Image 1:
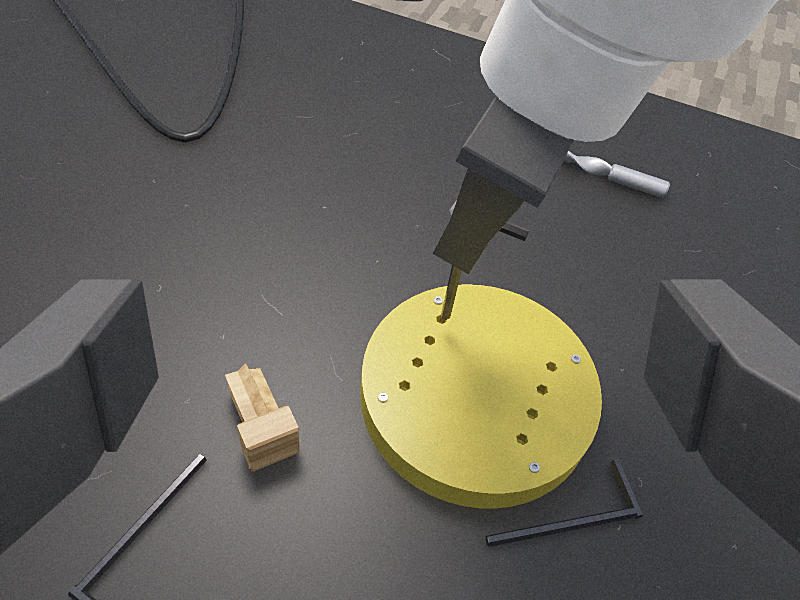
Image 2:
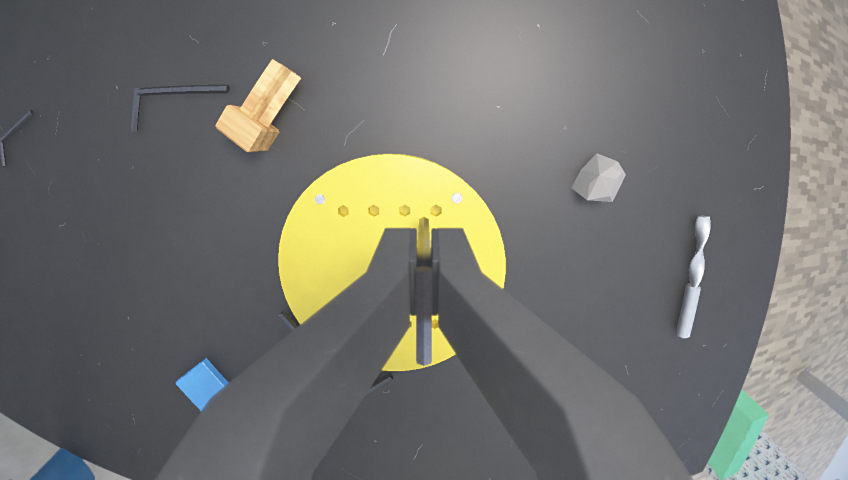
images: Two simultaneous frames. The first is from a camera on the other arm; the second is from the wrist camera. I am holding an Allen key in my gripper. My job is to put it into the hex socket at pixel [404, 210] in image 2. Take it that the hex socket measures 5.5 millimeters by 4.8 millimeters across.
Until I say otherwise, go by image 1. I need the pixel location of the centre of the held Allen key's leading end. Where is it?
(445, 316)
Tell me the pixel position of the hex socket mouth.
(429, 340)
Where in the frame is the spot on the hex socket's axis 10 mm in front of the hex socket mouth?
(432, 327)
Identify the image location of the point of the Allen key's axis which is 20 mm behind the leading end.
(451, 289)
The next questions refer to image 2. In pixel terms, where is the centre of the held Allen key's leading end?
(424, 221)
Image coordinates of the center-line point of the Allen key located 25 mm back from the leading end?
(424, 236)
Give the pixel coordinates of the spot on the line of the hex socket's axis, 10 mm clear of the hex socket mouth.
(403, 215)
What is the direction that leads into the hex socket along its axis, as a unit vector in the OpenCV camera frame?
[0.00, -0.25, 0.97]
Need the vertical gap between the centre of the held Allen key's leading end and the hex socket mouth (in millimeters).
10
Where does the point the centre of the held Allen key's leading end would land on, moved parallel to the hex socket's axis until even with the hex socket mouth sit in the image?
(424, 216)
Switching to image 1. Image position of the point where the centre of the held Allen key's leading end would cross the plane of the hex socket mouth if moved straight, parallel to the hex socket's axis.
(442, 329)
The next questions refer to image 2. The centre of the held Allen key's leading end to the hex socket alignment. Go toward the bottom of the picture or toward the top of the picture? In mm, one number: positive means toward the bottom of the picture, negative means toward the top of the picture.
-3
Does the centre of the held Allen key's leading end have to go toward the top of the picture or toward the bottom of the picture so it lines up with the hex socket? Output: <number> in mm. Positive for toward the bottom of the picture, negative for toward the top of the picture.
-3
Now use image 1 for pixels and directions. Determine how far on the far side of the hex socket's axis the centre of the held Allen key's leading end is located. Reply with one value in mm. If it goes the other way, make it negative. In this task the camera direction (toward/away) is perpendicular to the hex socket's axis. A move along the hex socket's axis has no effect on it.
8
